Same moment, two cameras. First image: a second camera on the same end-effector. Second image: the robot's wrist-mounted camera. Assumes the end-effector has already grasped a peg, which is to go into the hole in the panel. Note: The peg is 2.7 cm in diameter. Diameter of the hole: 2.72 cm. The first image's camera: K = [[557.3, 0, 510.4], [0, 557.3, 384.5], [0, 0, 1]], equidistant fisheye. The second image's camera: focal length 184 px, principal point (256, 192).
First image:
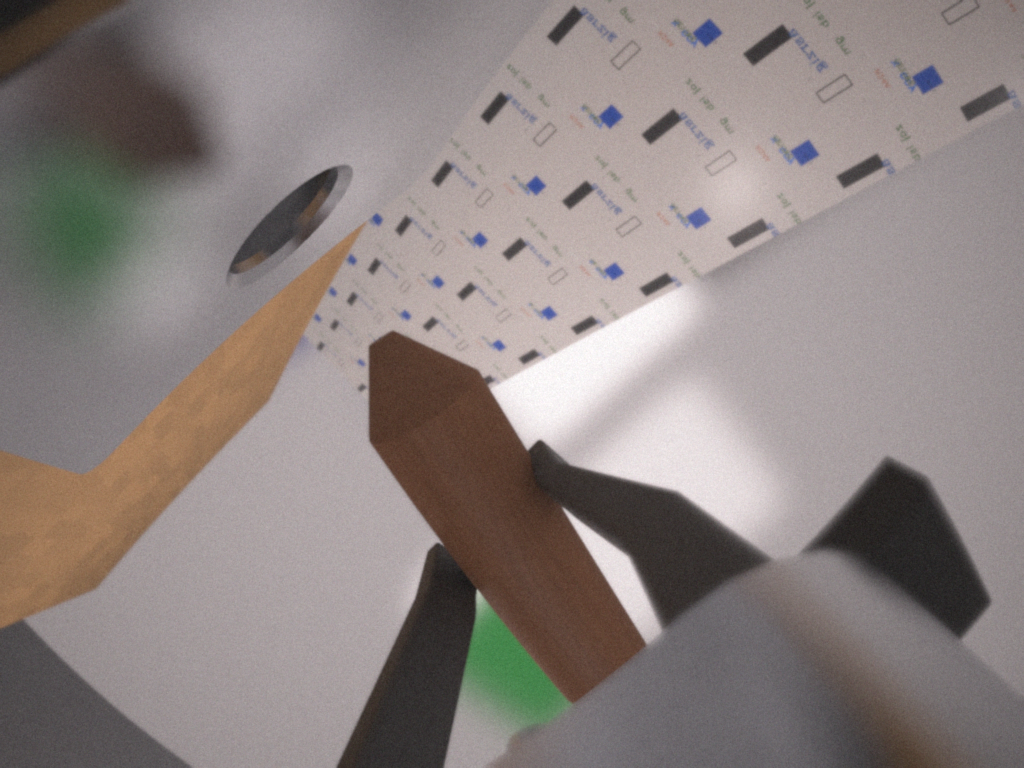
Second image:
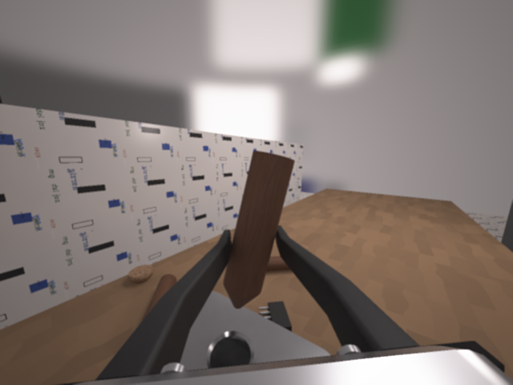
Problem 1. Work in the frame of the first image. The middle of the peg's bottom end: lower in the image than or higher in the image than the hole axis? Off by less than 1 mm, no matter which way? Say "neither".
Lower

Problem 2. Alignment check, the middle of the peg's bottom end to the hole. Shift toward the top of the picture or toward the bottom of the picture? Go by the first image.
Up

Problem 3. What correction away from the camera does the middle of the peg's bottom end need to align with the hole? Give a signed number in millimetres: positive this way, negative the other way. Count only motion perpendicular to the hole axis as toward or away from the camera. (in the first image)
-11

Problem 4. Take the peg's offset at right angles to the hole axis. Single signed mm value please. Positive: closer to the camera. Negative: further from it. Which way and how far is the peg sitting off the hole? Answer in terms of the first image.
-11

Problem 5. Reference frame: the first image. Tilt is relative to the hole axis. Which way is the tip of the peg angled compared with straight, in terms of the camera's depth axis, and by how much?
Toward the camera, 6°

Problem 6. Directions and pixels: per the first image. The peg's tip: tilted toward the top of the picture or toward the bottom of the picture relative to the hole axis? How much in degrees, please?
12 deg up

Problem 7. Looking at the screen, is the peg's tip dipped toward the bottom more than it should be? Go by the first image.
No

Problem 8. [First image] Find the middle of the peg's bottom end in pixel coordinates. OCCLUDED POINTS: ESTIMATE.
(380, 338)

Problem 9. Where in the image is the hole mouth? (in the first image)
(290, 227)

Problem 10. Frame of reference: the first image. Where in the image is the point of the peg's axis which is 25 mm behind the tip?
(445, 438)

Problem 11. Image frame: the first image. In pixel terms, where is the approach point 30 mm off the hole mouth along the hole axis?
(402, 343)

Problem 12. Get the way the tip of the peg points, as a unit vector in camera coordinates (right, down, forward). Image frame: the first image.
[-0.49, -0.83, -0.28]

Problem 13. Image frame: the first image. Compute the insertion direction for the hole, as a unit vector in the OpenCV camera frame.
[-0.68, -0.70, -0.20]

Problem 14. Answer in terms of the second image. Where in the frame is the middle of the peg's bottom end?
(237, 305)

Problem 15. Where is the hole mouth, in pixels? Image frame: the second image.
(230, 352)

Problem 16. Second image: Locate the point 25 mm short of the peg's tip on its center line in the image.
(245, 272)

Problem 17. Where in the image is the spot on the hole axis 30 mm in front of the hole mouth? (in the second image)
(229, 313)

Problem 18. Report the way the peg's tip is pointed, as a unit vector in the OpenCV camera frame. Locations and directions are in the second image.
[-0.23, 0.97, 0.11]

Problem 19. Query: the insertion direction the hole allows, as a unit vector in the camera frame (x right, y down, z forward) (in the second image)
[0.00, 0.98, 0.19]

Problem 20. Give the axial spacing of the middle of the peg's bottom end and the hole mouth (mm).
26

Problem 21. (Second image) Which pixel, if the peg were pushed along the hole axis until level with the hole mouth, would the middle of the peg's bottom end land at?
(238, 337)

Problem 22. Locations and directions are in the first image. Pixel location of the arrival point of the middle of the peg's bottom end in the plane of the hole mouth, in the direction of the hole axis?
(292, 246)
